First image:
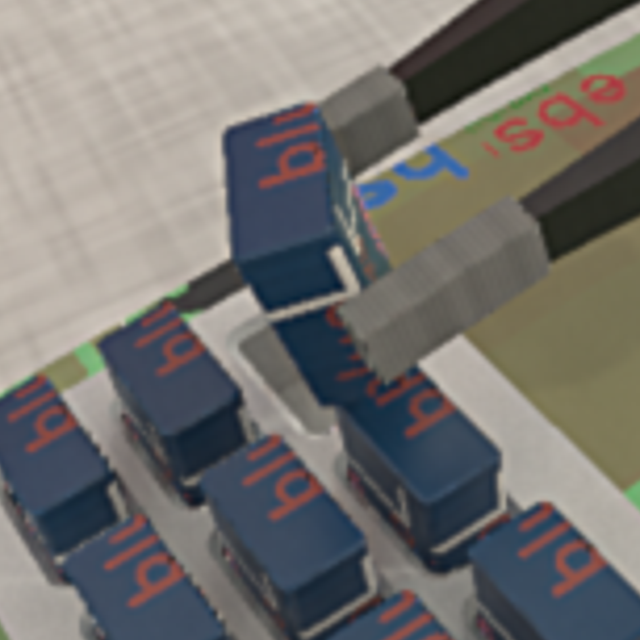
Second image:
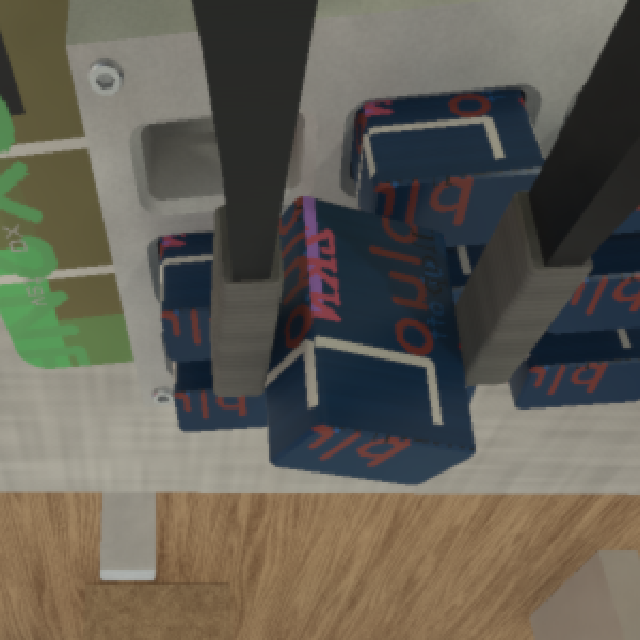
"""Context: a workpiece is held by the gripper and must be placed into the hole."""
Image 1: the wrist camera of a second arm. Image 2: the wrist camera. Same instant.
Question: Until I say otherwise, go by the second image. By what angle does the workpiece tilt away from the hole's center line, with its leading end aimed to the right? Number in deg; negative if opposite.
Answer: 2
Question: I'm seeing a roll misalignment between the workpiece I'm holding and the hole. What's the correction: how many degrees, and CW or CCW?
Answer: 27° CCW
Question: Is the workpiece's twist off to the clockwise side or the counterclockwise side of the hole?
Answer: clockwise
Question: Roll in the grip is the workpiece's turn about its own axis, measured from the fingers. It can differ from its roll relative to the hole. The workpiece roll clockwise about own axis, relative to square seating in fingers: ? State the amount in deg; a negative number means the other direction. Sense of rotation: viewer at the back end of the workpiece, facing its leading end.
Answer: 23
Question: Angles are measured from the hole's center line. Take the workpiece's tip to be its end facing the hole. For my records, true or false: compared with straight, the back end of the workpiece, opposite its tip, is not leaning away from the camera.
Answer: False
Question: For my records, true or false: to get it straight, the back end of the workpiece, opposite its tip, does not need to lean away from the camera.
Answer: True
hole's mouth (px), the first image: [308, 361]
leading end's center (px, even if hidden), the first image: [355, 332]
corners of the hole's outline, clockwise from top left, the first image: [231, 338], [306, 295], [390, 385], [312, 432]
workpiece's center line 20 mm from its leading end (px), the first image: [315, 256]
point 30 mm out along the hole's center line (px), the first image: [279, 243]
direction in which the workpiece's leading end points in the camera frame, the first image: [0.23, 0.53, 0.82]
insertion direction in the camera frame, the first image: [0.07, 0.63, 0.78]
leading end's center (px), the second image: [349, 240]
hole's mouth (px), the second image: [224, 164]
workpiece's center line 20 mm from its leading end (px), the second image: [360, 348]
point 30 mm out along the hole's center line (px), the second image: [232, 285]
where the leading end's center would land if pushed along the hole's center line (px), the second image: [333, 147]
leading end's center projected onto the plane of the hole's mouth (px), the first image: [374, 421]
